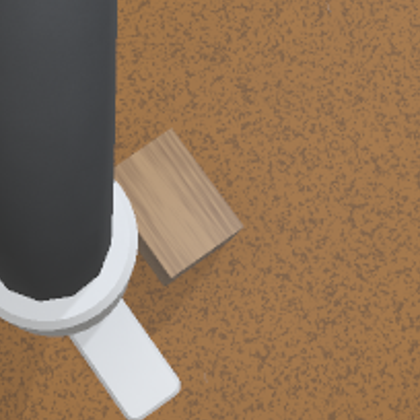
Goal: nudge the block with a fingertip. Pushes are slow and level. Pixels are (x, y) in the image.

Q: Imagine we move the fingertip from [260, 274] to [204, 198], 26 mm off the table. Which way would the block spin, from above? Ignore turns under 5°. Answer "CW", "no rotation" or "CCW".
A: CCW
